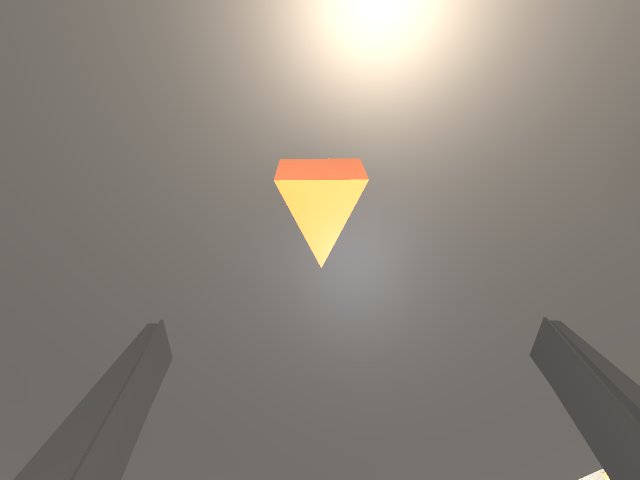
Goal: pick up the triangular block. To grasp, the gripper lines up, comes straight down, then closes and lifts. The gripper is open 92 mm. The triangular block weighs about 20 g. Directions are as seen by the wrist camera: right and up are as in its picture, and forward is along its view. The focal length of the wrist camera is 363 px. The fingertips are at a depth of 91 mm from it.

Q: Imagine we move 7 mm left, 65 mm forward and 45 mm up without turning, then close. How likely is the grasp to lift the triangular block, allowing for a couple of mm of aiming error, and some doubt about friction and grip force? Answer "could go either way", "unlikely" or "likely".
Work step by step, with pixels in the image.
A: Open fingertips: (214, 191) and (429, 190)
Their height above the table: 18 mm
Way in: clear.
The fingers overlap it by 12 mm from their tips.
Width at the pads: 34 mm
Once gripped, the pads press on it about 25° from head-on.
Weight: about 20 g
Center of mass: (320, 198), 4 mm horizontally from the middle of where it's gripped
The pads can hold that.
Answer: likely
